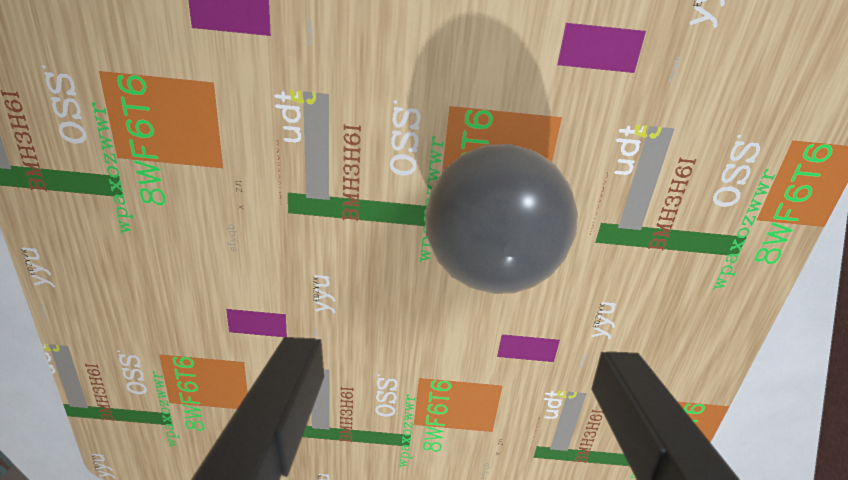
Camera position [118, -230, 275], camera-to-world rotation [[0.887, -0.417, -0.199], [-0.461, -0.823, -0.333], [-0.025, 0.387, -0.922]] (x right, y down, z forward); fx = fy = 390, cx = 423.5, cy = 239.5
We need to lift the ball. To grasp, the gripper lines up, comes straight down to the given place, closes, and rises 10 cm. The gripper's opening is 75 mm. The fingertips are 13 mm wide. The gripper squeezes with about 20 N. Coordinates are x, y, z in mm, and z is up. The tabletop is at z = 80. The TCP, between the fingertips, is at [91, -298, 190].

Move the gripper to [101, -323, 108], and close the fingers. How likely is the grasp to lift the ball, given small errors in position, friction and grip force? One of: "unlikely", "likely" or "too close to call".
unlikely

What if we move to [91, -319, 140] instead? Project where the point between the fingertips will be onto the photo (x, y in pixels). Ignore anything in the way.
[474, 318]

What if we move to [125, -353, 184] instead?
[631, 437]
